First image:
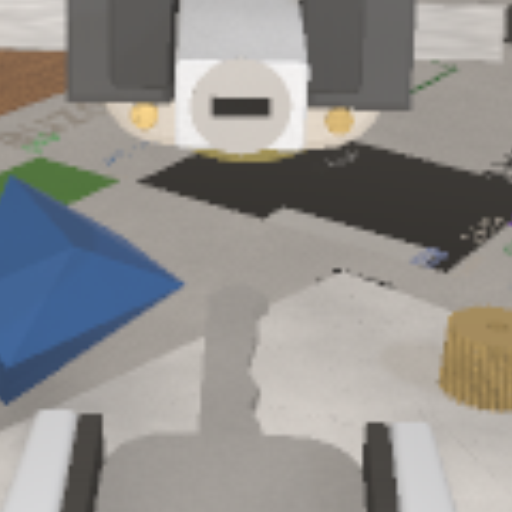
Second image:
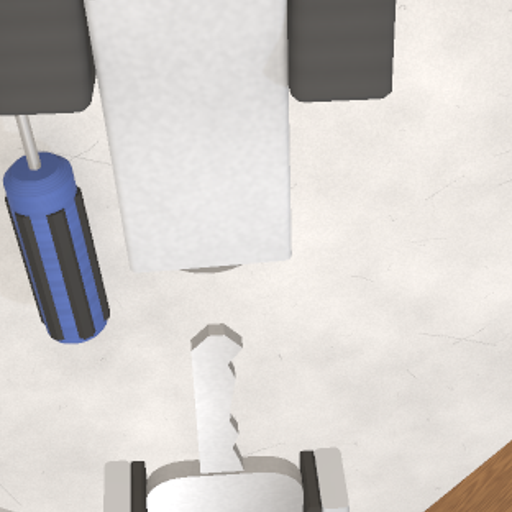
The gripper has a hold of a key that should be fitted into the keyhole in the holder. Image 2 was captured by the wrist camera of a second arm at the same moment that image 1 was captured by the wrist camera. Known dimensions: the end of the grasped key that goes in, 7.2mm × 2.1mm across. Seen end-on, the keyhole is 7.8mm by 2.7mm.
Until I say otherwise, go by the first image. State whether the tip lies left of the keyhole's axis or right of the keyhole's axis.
left

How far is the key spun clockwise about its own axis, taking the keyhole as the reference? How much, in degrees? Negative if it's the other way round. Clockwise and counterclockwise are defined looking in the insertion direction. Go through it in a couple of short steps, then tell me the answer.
Across its tip, its midline runs from (229, 292) to (247, 292)
Matched to the keyhole, that would run from (229, 292) to (247, 292)
So it's rolled about 0°
=> 0

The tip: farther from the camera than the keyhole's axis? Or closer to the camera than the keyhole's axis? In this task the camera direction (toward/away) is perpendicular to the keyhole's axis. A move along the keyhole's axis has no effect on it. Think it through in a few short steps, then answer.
The first image: tip at (238, 292), keyhole at (240, 107)
The second image: tip at (216, 329), keyhole at (208, 229)
Let g be the gap along the axis, d the offset away from the first image's camera, and s the offset to the right in the first image
s ≈ -1.0 mm
In the first image it looks 21.4 mm out along the axis: 0.37 g + 0.93 d + 0.01 s = 21.4
In the second image it looks 13.6 mm out along the axis: 0.71 g - 0.7 d + 0.05 s = 13.6
Solving: g = 30.1 mm, d = 11.0 mm
=> farther

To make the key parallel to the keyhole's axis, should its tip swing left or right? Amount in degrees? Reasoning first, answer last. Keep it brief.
Tip at (238, 292)
30 mm back along its center line: (233, 431)
If it were straight, that would be at (242, 431)
The difference has a component of 8.5 px left
At about 9.8 px/mm, that's 8.5 / 9.8 = 0.9 mm
Its tail end leans asin(0.9 / 30) = 2° that way, so its tip points right
=> left, 2 degrees
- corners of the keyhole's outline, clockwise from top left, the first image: (211, 96), (271, 98), (270, 117), (210, 116)
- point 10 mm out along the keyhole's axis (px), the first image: (242, 137)
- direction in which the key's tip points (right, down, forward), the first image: [0.01, -0.54, 0.84]
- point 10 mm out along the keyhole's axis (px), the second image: (214, 291)
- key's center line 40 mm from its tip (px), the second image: (224, 491)
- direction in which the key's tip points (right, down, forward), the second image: [-0.05, -0.71, -0.70]
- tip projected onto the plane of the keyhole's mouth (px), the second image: (200, 163)
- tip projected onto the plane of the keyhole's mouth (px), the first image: (235, 185)

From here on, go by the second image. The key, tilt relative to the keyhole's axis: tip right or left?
right

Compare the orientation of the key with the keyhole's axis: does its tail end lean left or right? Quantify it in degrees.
left, 2 degrees
